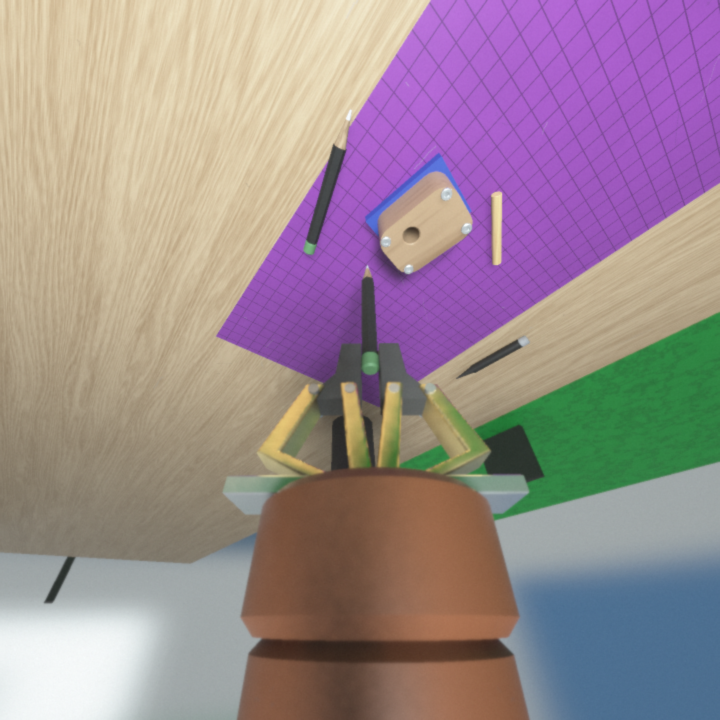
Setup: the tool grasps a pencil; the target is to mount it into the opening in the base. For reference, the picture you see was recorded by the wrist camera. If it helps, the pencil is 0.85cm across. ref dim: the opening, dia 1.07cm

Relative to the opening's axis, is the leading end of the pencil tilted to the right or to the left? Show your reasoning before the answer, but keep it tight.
Leading end at (367, 266)
50 mm back along its center line: (368, 314)
If it were straight, that would be at (372, 314)
The difference has a component of 3.4 px to the left
At about 1.78 px/mm, that's 3.4 / 1.78 = 1.9 mm
Its back end leans asin(1.9 / 50) = 2° that way, so its leading end points to the right
=> Right
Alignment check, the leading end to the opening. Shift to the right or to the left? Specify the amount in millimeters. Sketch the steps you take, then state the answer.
Leading end at (367, 266), opening at (411, 235)
Gap along the axis ≈ 3.0 mm
Pushed straight in, it lands at (367, 263)
Its miss has a component of 49.0 px to the left
Scale that way ≈ 1.55 px/mm
Offset = 49.0 / 1.55 = 31.6 mm
=> 31.6 mm right
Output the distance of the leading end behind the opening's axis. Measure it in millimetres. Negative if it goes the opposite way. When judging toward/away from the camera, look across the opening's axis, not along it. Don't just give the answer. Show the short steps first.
Leading end at (367, 266), opening at (411, 235)
Gap along the axis ≈ 3.0 mm
Pushed straight in, it lands at (367, 263)
Its miss has a component of 15.8 px away from the viewer
Scale that way ≈ 1.4 px/mm
Offset = 15.8 / 1.4 = 11.3 mm
=> 11.3
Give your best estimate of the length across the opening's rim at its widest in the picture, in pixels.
18
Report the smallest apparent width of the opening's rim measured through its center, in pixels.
15
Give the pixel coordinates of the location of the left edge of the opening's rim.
(403, 238)
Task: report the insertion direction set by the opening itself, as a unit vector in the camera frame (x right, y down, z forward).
[-0.04, -0.75, 0.66]
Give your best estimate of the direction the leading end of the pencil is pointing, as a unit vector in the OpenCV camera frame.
[0.00, -0.75, 0.66]
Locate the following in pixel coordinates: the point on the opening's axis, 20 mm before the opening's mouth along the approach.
(416, 252)
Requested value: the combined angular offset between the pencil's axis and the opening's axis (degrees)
2
